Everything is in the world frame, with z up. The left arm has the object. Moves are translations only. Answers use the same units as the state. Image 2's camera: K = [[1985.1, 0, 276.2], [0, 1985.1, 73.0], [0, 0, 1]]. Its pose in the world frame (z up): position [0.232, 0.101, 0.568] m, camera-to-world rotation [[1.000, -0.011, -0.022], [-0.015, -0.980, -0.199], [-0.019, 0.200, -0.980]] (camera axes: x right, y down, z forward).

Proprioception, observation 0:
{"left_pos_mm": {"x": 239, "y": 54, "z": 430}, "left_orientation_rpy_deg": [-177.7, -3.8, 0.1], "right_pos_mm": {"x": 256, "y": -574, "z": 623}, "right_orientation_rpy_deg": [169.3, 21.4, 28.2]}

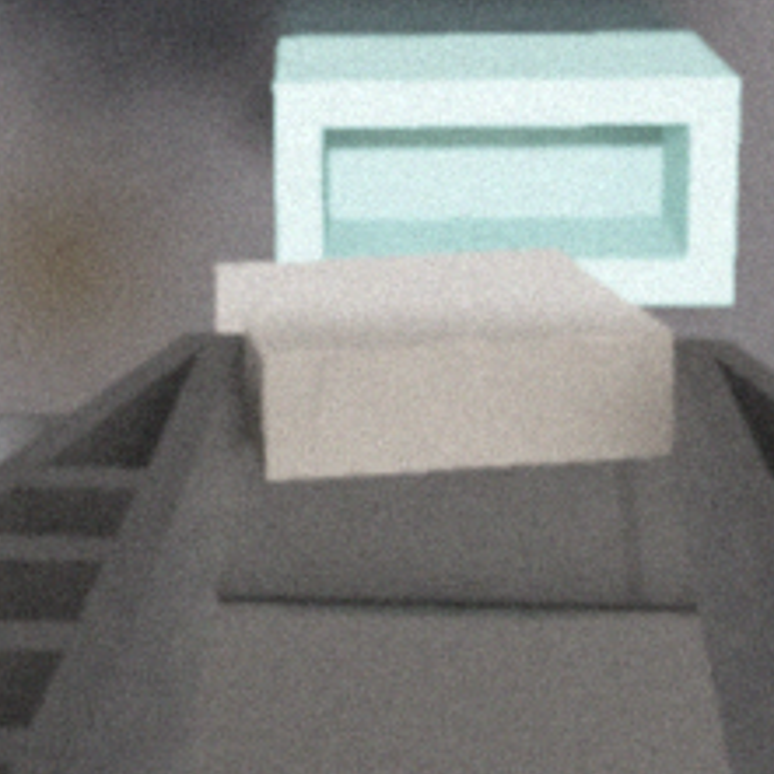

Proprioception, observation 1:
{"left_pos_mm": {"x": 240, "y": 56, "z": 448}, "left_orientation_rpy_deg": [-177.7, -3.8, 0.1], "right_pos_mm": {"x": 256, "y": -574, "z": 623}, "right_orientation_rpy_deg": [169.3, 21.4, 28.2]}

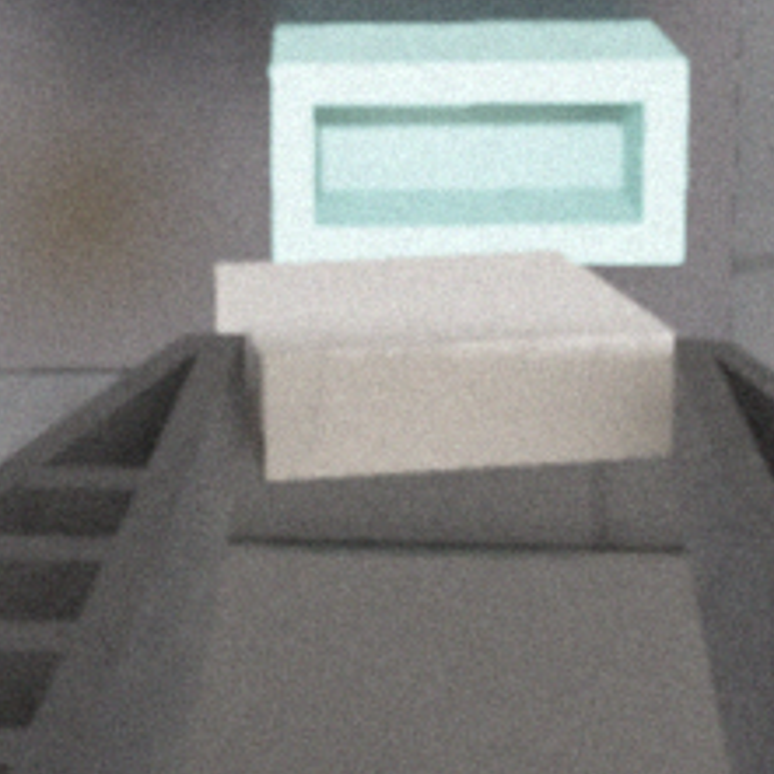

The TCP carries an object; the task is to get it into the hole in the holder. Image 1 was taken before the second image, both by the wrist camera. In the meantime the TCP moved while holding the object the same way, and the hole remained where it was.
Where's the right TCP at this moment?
{"x": 256, "y": -574, "z": 623}
